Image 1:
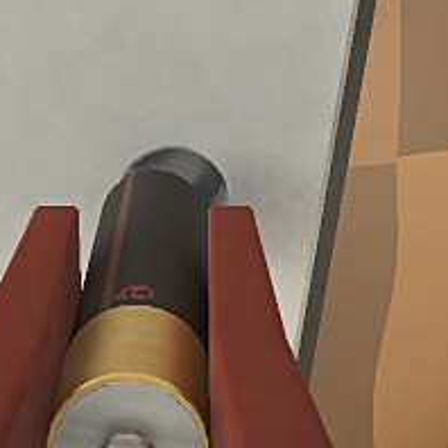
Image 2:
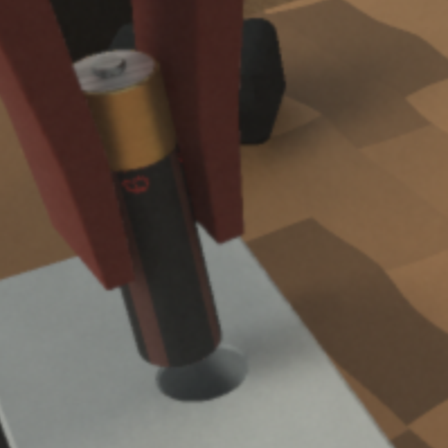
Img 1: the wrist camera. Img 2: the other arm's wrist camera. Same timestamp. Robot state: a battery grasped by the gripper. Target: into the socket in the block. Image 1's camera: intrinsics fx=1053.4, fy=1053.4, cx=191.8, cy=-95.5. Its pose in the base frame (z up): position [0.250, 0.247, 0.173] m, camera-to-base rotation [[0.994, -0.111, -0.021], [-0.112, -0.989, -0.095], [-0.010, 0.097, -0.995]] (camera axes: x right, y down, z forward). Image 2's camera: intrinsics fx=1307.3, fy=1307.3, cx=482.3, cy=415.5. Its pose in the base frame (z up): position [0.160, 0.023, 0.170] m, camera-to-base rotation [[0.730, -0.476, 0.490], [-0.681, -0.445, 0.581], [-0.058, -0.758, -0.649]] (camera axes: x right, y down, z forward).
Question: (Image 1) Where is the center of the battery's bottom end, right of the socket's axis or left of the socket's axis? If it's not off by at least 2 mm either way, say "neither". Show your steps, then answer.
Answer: Leading end at (154, 220), socket at (174, 202)
Gap along the axis ≈ 7.4 mm
Pushed straight in, it lands at (156, 200)
Its miss has a component of 18.1 px left
Scale that way ≈ 7.16 px/mm
Offset = 18.1 / 7.16 = 2.5 mm
So: Left

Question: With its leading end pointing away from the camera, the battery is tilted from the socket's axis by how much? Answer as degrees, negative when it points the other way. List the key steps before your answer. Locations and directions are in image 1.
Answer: If it were straight, the battery would be seen about 22° from end-on
It's seen about 23° from end-on
Its back end leans 23 - 22 = 1° away from the camera, so its leading end points toward the camera
So: -1

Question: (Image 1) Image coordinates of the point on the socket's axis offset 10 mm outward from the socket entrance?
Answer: (172, 231)

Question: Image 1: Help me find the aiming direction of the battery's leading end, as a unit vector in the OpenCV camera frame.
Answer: [0.01, -0.10, 0.99]

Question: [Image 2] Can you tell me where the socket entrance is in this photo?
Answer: (203, 371)

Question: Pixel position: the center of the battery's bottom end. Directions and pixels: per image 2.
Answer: (180, 342)

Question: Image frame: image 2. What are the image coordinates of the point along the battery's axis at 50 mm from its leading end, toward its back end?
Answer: (109, 70)

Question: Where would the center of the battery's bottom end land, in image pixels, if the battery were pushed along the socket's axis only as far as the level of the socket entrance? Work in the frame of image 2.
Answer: (189, 376)

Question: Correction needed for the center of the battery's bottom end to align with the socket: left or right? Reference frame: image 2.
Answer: Right

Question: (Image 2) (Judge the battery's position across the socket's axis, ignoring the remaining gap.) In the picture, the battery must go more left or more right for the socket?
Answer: More right
